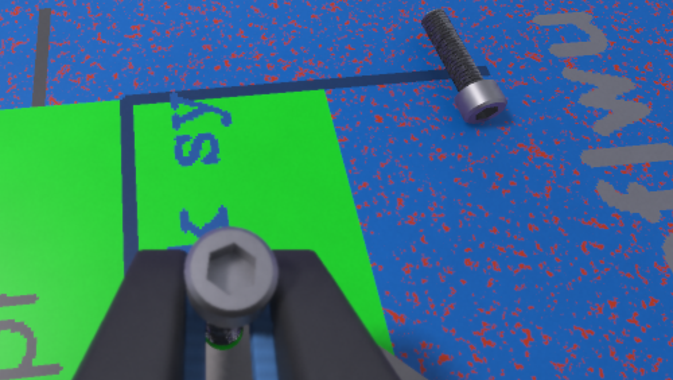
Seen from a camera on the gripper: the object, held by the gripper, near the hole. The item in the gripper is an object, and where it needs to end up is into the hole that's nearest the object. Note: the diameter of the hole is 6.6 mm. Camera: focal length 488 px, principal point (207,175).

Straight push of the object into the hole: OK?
Yes. It's lined up and straight, so guide it straight in.
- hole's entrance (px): (222,328)
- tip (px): (222,326)
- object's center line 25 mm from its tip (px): (229,281)
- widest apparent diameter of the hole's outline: 43 px
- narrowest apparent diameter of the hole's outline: 42 px
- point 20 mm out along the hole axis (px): (227,296)
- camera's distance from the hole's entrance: 8.0 cm
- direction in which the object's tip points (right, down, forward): [0.00, 0.46, 0.89]
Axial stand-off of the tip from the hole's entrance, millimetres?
Unclear from nearly end-on: probably 0 to 6 mm. A look from the side would settle it.
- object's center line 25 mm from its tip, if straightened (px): (228,281)
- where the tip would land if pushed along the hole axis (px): (221,328)
